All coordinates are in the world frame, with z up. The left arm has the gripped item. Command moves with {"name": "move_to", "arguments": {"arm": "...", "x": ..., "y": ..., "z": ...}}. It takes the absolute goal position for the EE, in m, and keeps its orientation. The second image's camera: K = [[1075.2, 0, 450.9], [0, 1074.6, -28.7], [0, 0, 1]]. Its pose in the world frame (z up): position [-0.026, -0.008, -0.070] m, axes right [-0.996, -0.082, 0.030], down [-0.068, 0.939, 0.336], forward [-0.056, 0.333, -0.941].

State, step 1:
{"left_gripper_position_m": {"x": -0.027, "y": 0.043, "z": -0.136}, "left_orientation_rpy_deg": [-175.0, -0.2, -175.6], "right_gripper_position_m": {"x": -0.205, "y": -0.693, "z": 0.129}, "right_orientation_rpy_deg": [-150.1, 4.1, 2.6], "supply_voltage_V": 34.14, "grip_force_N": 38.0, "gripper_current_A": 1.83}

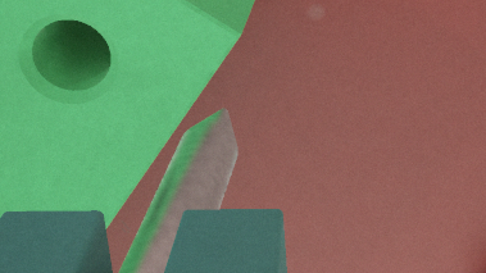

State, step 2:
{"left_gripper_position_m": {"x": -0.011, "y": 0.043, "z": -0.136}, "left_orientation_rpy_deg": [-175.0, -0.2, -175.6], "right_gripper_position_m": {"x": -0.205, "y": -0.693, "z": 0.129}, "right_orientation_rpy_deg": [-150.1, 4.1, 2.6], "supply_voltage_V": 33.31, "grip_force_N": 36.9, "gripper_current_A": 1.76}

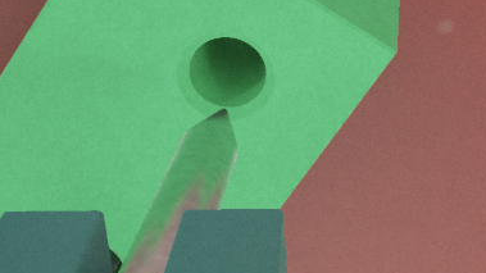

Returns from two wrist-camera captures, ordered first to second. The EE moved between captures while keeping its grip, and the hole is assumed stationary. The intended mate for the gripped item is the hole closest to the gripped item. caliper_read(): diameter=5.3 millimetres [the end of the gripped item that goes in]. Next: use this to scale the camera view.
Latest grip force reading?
36.9 N

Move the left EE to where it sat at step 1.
{"name": "move_to", "arguments": {"arm": "left", "x": -0.027, "y": 0.043, "z": -0.136}}

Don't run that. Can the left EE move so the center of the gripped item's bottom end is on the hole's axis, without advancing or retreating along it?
{"name": "move_to", "arguments": {"arm": "left", "x": -0.010, "y": 0.043, "z": -0.136}}
